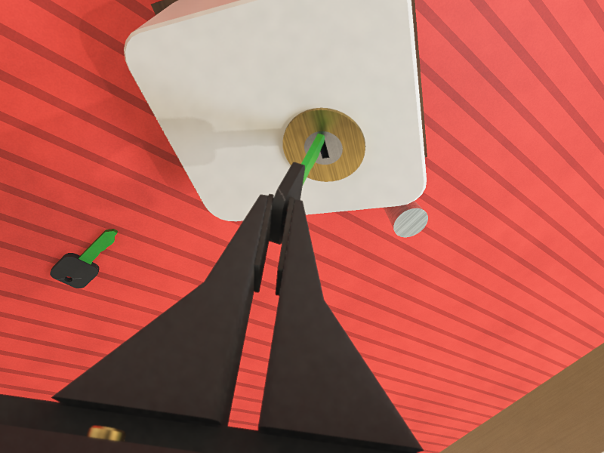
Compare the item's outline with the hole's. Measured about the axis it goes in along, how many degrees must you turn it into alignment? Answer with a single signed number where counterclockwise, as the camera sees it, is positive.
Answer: +22.7 degrees
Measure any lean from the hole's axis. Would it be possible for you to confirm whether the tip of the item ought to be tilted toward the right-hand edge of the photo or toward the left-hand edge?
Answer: It ought to be tilted toward the left-hand edge.
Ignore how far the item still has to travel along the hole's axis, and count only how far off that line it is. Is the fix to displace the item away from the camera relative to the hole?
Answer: Yes
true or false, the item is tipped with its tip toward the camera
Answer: true
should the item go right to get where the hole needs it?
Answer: yes
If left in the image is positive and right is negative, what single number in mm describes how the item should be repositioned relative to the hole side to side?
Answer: -1 mm
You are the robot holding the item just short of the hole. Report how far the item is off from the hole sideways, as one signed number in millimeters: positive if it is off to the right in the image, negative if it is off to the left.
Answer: -1 mm
